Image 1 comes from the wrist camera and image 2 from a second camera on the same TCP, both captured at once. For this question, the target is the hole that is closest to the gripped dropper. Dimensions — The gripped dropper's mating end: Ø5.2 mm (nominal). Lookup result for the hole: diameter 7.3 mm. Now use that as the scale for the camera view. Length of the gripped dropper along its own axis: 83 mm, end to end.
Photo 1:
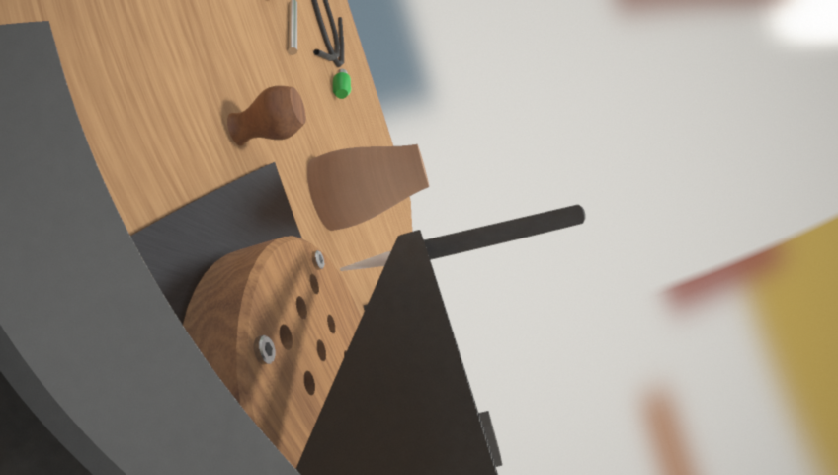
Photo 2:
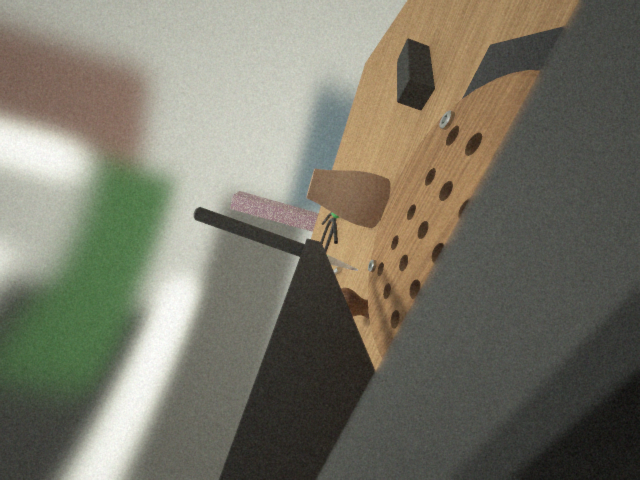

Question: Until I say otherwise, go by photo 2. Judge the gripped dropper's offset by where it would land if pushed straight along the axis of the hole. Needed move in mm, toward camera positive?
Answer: 0.7 mm
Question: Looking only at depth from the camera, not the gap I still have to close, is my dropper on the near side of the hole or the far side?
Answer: It's on the far side.
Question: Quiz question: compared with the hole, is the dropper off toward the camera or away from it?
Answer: Away from it
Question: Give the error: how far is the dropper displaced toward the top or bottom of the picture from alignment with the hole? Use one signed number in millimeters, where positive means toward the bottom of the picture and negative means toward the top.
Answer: +3.4 mm
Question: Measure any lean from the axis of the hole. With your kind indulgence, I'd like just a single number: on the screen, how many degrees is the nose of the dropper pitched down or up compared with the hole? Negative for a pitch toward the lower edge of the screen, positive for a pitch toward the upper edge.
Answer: -4.5°
